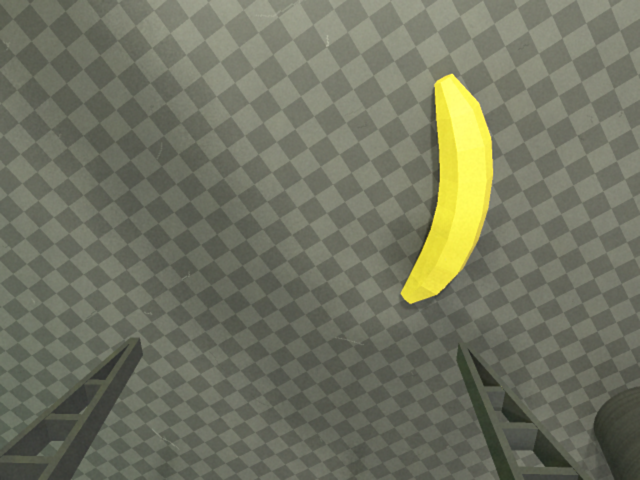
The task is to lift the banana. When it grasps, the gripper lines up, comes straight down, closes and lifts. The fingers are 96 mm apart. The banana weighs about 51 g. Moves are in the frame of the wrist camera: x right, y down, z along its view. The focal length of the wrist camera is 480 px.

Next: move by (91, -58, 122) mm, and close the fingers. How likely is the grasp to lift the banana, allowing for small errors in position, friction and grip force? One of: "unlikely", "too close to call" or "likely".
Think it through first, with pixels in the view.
Open fingertips: (384, 194) and (558, 195)
Their height above the table: 10 mm
Way in: clear.
The fingers overlap it by 15 mm from their tips.
Width at the pads: 27 mm
Once gripped, the pads press on it head-on.
Weight: about 51 g
Center of mass: (453, 205), 7 mm horizontally from the middle of where it's gripped
The pads can hold that.
Answer: likely

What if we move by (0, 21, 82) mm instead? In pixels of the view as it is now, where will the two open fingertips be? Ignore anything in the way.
(205, 351) and (407, 355)

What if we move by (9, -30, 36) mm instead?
(200, 245) and (453, 248)

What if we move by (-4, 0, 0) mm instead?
(129, 346) and (444, 351)

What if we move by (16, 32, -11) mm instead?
(182, 467) and (526, 475)
